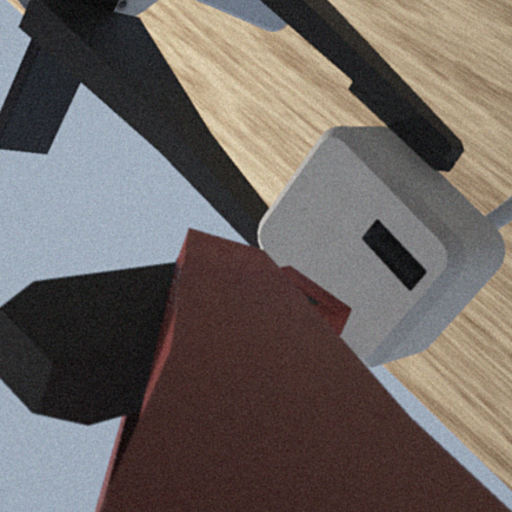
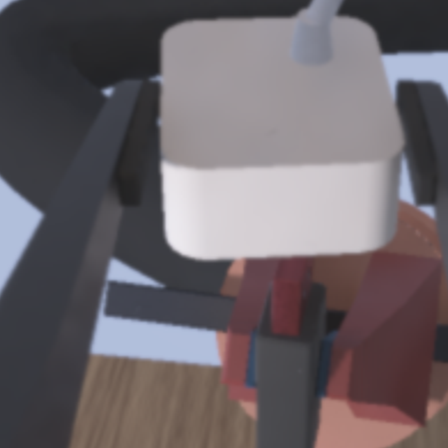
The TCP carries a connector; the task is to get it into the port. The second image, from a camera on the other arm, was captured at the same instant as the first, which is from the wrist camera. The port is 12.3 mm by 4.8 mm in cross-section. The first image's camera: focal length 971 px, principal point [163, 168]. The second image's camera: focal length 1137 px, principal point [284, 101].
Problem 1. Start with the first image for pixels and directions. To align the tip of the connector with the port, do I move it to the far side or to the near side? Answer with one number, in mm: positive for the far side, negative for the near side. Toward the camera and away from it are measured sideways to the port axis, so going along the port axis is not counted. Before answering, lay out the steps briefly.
The first image: tip at [315, 299], port at [393, 254]
The second image: tip at [293, 255], port at [308, 147]
Let g be the gap along the axis, d the offset away from the first image's camera, and s the offset downward in the first image
s ≈ 4.5 mm
In the first image it looks 11.9 mm out along the axis: 0.53 g + 0.85 d - 0.02 s = 11.9
In the second image it looks 17.3 mm out along the axis: 0.8 g + 0.4 d - 0.45 s = 17.3
Solving: g = 24.9 mm, d = -1.4 mm
Answer: 1.4

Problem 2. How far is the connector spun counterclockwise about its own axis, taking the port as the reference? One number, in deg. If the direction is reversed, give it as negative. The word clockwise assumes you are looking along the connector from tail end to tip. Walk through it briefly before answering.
Across its tip, its midline runs from [309, 312] to [321, 285]
Matched to the port, that would run from [307, 310] to [323, 288]
So it's rolled about 15° counterclockwise
Answer: 15

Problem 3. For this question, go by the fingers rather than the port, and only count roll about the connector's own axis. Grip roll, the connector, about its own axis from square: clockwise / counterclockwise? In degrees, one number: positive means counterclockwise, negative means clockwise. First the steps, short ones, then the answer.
Across its tip, its midline runs from [309, 312] to [321, 285]
Square in the fingers, that would run from [309, 312] to [321, 285]
So it's rolled about 0°
Answer: 0
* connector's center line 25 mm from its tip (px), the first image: [196, 323]
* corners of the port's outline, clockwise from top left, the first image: [377, 217], [427, 271], [410, 292], [360, 238]
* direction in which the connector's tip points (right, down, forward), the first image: [0.70, -0.02, 0.71]
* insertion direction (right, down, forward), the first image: [0.70, -0.02, 0.71]
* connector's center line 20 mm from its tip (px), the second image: [291, 342]
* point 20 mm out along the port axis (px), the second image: [305, 250]
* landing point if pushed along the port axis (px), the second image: [296, 129]
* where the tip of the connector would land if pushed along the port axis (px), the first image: [407, 280]
